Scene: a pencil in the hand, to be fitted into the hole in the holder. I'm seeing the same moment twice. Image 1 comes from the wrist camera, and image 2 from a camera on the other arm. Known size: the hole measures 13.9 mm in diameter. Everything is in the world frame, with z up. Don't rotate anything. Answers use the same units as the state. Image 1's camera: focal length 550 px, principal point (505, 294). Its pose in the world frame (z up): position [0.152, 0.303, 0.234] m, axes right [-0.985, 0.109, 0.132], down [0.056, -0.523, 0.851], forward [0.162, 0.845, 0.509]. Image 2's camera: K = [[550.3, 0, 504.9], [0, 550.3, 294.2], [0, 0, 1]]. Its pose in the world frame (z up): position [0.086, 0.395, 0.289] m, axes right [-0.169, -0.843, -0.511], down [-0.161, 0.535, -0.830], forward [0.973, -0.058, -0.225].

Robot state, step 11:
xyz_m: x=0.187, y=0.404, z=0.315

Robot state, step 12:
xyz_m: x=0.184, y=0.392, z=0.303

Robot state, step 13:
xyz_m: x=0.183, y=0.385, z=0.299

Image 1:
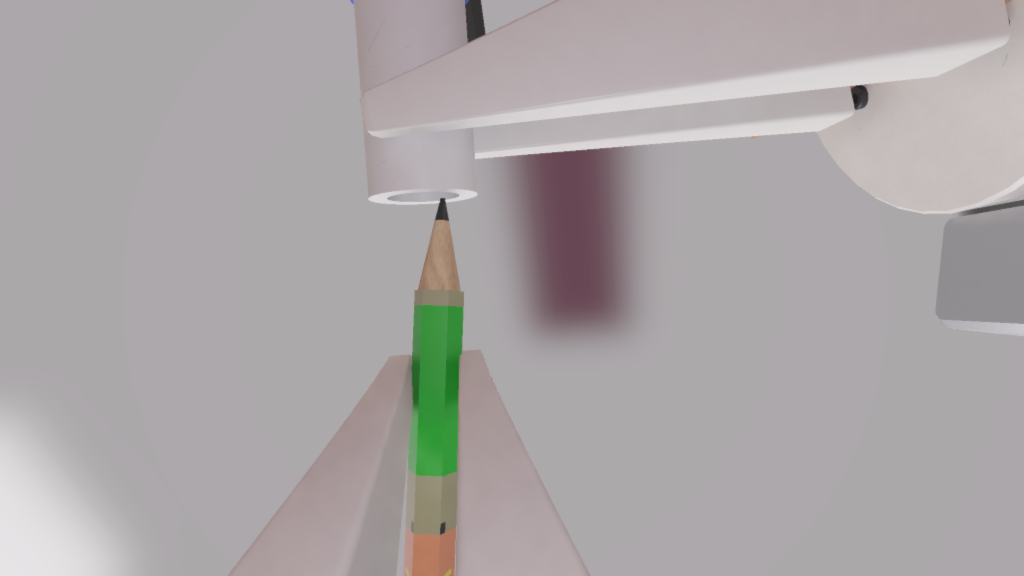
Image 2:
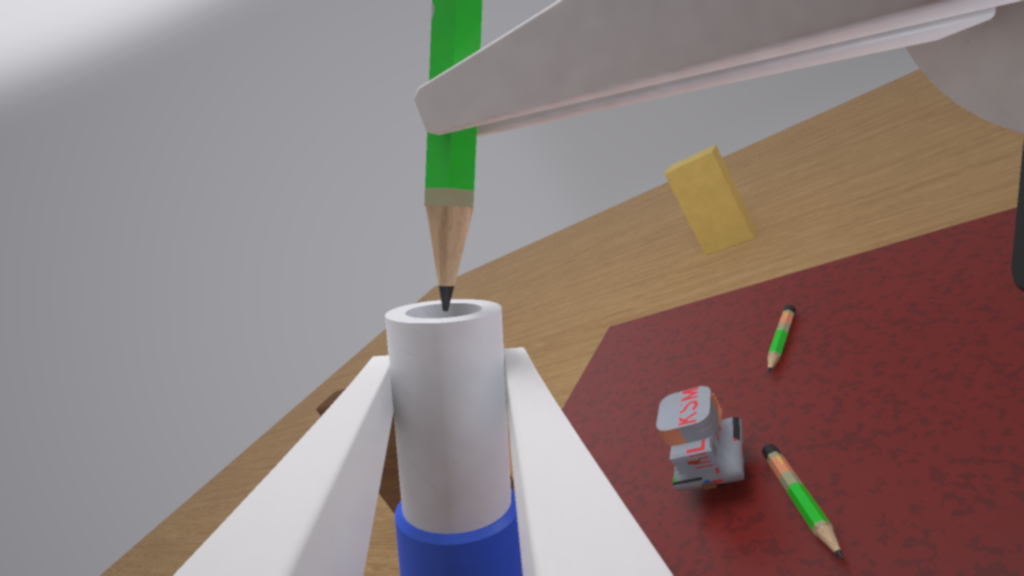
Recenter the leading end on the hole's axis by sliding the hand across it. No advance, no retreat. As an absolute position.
x=0.187, y=0.385, z=0.299
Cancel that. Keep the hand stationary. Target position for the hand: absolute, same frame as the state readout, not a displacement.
x=0.183, y=0.385, z=0.299
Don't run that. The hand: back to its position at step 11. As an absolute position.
x=0.187, y=0.404, z=0.315
